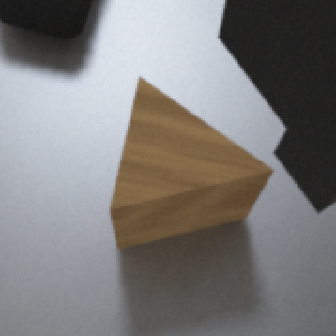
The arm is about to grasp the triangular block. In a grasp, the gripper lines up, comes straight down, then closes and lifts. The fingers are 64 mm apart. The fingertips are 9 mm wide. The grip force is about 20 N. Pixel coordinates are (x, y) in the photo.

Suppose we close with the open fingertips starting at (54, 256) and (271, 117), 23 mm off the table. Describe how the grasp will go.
It's held firmly, and lifts cleanly.
